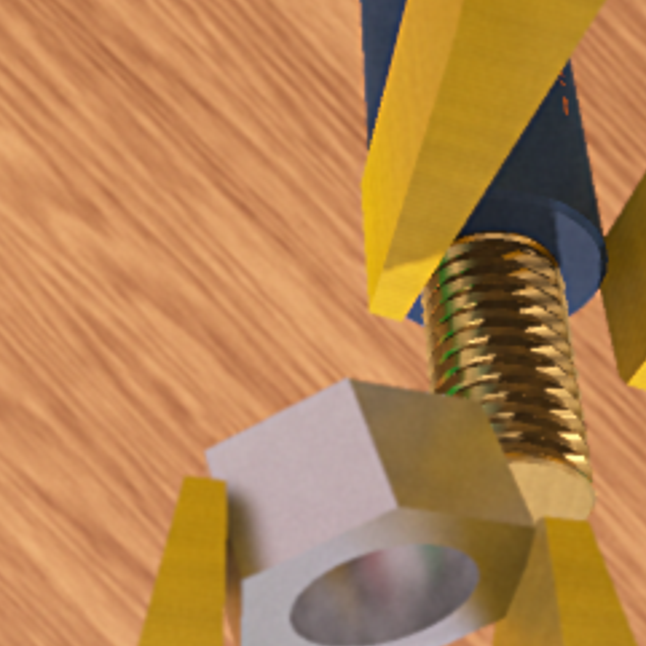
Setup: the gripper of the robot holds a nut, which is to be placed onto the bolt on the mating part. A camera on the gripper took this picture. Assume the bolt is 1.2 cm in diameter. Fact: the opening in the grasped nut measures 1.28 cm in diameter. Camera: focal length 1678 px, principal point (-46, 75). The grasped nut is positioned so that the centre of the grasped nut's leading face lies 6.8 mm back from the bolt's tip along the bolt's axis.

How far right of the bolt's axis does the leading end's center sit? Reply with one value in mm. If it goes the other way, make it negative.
-12.7
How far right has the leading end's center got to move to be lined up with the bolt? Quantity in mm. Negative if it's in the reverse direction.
12.7
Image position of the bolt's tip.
(517, 504)
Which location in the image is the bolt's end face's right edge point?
(596, 503)
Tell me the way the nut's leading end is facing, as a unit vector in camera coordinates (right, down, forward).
[-0.14, -0.67, 0.73]
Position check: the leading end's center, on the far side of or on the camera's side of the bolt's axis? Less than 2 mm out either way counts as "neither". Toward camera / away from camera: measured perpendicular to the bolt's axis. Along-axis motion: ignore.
camera's side
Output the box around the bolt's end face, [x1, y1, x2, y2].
[440, 460, 596, 545]
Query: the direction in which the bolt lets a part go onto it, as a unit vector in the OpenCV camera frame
[0.14, -0.67, 0.73]
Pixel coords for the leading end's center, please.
(336, 468)
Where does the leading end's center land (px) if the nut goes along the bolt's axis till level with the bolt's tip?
(334, 389)
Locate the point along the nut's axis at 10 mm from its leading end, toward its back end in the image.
(382, 595)
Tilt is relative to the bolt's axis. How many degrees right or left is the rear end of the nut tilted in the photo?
16° right.
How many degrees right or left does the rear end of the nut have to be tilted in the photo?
16° left.
